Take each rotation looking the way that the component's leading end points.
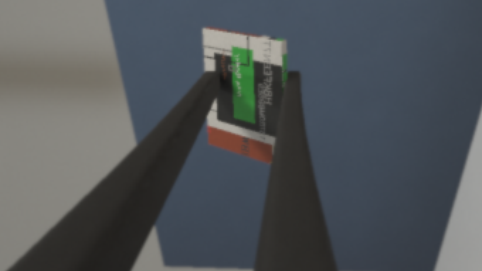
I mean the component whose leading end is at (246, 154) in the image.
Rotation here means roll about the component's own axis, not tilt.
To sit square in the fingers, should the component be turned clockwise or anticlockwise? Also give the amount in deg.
Anticlockwise, 30 deg
